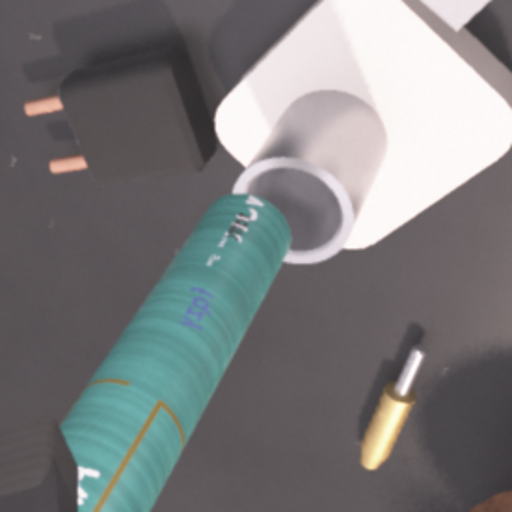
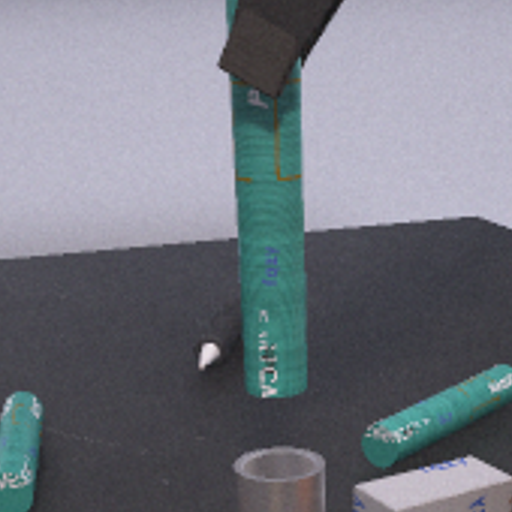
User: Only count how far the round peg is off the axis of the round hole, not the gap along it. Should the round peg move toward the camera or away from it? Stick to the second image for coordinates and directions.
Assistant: toward
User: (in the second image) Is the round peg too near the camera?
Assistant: No
